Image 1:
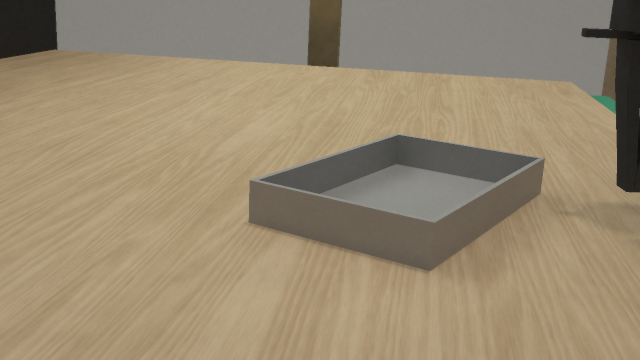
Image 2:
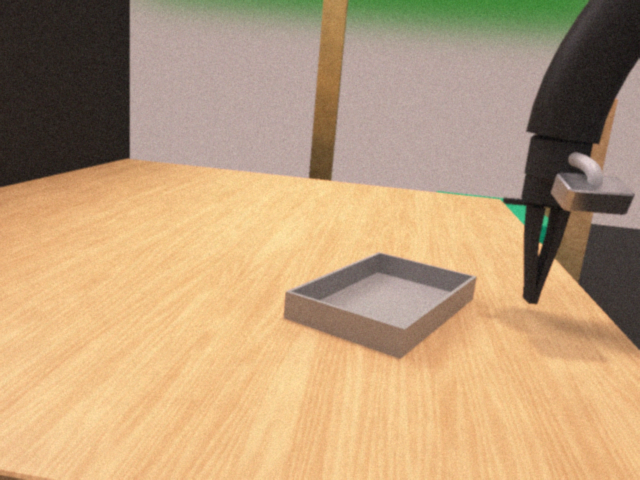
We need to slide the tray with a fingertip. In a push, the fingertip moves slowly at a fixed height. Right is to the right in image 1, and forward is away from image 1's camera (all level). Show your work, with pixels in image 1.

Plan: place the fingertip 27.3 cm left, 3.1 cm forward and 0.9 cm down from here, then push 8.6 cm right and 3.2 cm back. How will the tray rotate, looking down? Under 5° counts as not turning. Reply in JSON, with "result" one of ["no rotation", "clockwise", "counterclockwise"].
Center of mass: (409, 196)
Path: (271, 173) to (382, 189)
Looking along the push, its line passes 0.1 cm left of the center of mass.
That leaves almost no lever to turn it.
Answer: {"result": "no rotation"}
